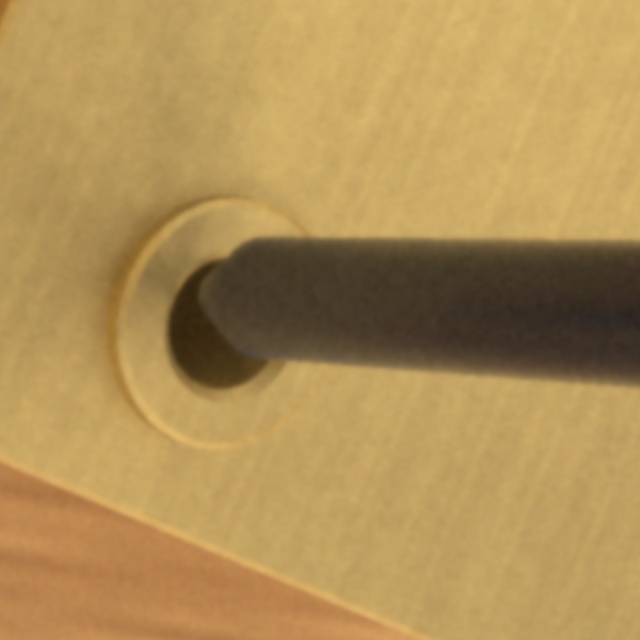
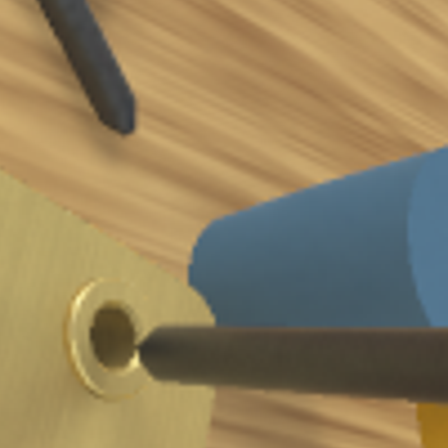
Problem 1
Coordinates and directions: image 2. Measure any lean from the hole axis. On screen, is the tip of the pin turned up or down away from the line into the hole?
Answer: up
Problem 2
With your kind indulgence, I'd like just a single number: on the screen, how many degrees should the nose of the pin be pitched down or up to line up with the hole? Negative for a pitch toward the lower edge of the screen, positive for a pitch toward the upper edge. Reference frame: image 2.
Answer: -6°
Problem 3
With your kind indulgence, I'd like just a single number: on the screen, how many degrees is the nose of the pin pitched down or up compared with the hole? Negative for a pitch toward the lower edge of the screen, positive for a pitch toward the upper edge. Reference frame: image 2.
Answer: +6°
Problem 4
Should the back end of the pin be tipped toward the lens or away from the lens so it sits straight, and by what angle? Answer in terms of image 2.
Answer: Away from the lens, 8°
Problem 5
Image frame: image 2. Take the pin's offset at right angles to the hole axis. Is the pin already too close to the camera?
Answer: No
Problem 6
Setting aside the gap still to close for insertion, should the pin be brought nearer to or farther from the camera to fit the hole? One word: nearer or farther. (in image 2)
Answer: nearer
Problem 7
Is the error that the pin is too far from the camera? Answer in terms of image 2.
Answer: Yes
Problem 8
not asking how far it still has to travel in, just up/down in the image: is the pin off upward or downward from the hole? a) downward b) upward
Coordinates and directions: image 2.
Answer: a
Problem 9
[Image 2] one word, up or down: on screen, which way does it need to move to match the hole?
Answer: up
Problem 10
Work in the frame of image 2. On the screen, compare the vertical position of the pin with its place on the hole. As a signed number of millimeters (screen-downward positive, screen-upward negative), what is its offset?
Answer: +2.2 mm
